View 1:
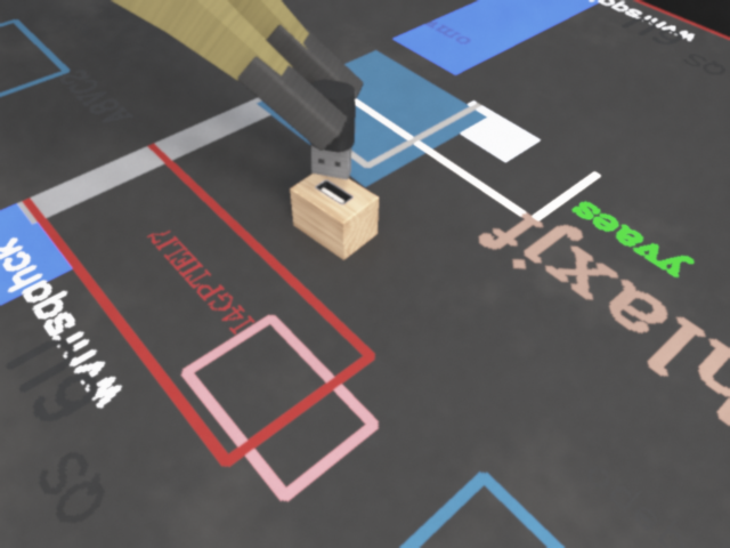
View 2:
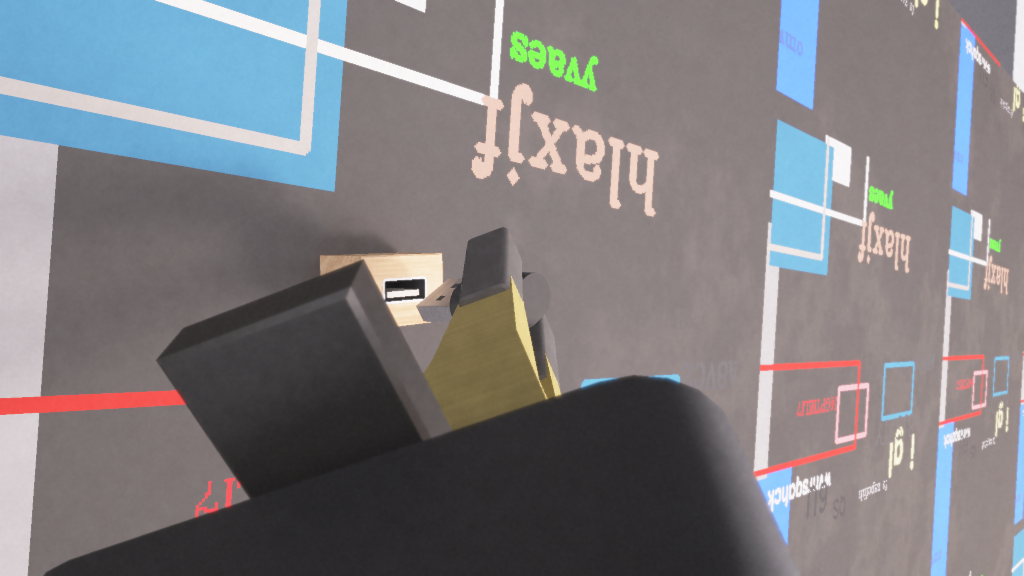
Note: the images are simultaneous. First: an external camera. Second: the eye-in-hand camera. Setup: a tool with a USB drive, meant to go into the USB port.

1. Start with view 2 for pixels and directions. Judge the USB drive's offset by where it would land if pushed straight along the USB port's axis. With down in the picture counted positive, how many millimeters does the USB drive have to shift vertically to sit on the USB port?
-2 mm
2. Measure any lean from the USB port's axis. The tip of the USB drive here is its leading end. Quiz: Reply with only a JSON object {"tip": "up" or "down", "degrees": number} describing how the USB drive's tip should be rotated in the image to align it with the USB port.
{"tip": "up", "degrees": 2}
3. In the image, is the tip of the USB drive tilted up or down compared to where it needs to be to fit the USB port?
down
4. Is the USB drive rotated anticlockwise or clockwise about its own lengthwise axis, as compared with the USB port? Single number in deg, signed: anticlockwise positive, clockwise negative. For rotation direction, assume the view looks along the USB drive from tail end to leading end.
29
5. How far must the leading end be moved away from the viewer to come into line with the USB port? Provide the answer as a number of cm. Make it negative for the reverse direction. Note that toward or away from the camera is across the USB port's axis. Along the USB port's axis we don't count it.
-0.1
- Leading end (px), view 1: [331, 173]
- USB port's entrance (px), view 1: [334, 192]
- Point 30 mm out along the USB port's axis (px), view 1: [332, 116]
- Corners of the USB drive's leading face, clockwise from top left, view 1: [315, 165], [351, 172], [347, 180], [311, 173]
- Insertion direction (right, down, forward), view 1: [-0.02, 0.66, 0.75]
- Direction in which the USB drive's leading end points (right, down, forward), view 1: [-0.04, 0.68, 0.73]
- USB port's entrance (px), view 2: [405, 290]
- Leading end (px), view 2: [435, 299]
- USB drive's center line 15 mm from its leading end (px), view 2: [480, 300]
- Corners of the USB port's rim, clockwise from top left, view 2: [384, 281], [425, 278], [425, 298], [384, 302]
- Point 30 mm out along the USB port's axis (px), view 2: [492, 295]
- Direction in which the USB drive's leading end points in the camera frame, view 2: [-0.72, 0.00, 0.69]
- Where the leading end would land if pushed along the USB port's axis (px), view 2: [408, 298]
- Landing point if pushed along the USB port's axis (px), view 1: [332, 196]
